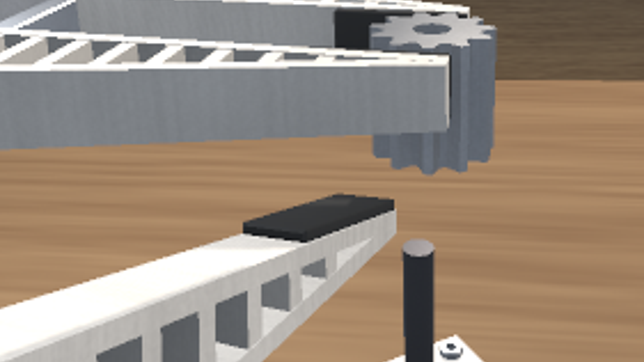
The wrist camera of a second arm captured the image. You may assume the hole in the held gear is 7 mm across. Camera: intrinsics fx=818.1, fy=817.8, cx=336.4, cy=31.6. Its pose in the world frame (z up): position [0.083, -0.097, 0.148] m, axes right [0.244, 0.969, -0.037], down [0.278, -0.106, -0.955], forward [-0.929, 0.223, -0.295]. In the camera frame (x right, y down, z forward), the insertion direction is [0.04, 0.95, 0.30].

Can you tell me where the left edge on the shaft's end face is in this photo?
[402, 247]

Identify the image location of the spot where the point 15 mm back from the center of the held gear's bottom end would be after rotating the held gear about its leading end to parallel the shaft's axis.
[431, 72]

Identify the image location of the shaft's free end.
[418, 247]

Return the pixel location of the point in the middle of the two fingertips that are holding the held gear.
[458, 63]

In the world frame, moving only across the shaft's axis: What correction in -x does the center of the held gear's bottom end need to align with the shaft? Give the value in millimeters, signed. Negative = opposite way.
12.5

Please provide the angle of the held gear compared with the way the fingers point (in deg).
90

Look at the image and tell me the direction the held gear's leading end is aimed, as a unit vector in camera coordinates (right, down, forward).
[0.03, 0.96, 0.29]

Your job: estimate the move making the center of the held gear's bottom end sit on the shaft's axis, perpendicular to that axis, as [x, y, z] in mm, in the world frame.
[-12.5, 1.5, 0.0]

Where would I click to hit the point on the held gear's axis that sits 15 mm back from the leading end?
[432, 72]

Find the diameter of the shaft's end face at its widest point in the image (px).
31

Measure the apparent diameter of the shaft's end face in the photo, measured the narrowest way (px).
17

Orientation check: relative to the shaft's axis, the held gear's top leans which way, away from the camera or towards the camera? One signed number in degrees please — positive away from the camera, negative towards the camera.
0

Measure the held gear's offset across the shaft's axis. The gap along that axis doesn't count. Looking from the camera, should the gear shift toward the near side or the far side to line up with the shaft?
Far side

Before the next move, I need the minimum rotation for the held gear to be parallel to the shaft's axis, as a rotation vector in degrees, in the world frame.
[0, 0, 0]

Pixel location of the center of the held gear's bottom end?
[431, 147]

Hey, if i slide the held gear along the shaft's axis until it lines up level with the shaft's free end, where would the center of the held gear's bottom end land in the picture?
[432, 281]
